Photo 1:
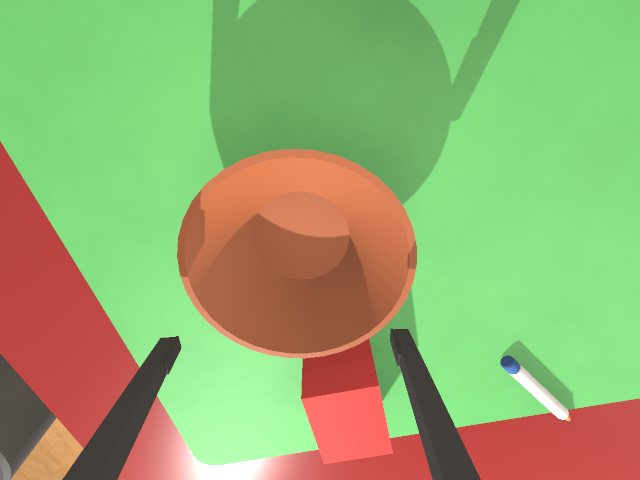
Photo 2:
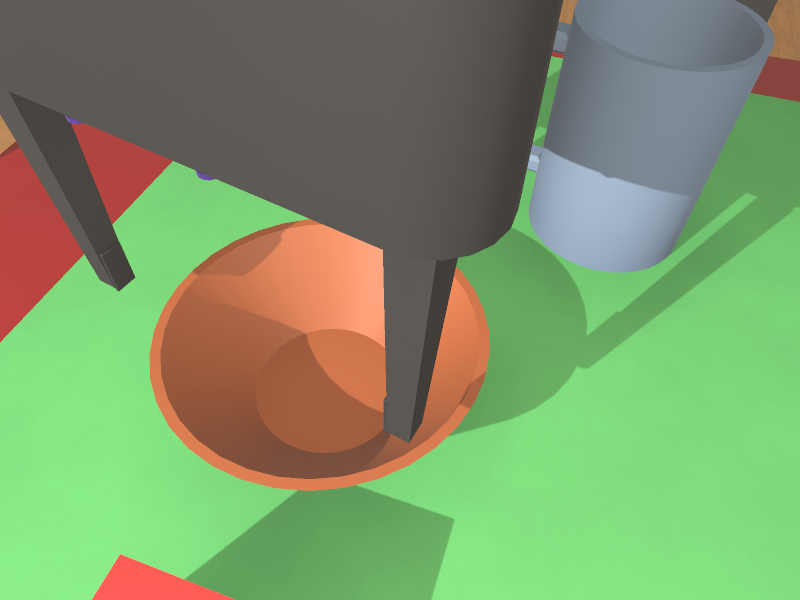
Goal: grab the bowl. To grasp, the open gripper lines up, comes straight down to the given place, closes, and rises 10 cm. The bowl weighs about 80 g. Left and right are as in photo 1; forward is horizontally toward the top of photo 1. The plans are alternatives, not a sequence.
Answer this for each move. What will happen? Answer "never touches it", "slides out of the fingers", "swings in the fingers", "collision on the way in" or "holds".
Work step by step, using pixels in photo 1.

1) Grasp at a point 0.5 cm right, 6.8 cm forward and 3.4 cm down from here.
Open fingertips: (189, 180) and (398, 173)
Their height above the table: 2.3 cm
Way in: clear.
The fingers overlap it by 1.6 cm from their tips.
They meet a corner or a slope.
That's too steep for friction to hold.
Answer: slides out of the fingers

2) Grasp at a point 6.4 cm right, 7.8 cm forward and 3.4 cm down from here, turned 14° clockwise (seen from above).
Open fingertips: (317, 132) and (519, 176)
Their height above the table: 2.3 cm
Way in: clear.
Between the pads: nothing. They close 0.1 cm to the side of it.
Answer: never touches it
